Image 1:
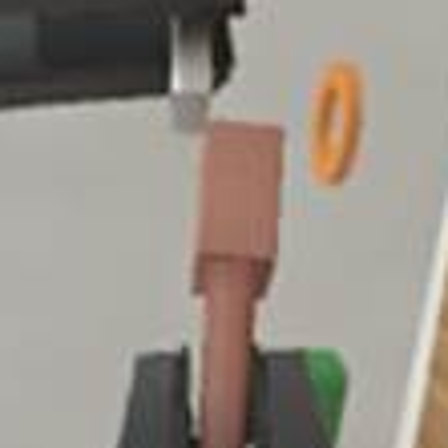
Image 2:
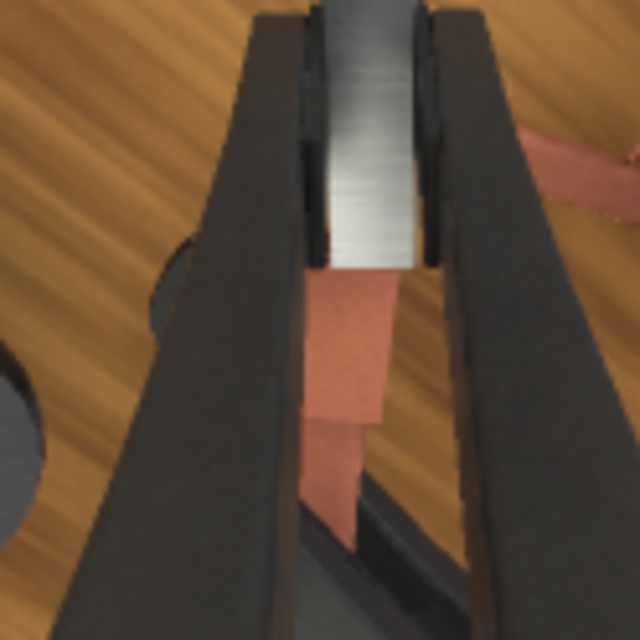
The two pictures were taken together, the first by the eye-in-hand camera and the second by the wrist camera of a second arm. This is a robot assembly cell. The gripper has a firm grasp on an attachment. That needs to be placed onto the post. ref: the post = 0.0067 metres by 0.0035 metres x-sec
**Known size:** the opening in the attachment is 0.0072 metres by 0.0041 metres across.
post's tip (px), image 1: (190, 113)
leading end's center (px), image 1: (240, 147)
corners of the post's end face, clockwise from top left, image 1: (174, 90), (211, 92), (205, 135), (170, 133)
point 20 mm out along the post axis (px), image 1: (193, 293)
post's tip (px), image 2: (373, 256)
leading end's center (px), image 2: (335, 242)
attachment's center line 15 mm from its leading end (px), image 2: (317, 405)
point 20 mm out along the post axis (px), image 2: (378, 470)
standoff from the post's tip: 1.5 mm
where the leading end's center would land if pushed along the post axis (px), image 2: (335, 226)
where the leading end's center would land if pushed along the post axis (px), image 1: (240, 135)

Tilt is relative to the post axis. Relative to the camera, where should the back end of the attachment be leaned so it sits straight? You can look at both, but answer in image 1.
Toward the camera

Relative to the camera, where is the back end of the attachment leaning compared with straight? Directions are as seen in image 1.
Away from the camera

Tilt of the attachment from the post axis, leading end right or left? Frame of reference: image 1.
right

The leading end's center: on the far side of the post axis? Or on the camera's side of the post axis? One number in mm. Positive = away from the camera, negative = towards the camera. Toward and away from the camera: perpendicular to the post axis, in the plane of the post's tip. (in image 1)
+3.7

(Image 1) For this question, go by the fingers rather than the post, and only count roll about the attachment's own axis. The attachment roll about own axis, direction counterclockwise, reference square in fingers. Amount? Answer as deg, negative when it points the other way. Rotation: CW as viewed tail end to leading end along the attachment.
-5

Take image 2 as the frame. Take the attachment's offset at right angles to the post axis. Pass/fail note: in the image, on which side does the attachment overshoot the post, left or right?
Left

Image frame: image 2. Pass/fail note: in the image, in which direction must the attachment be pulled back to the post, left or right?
Right
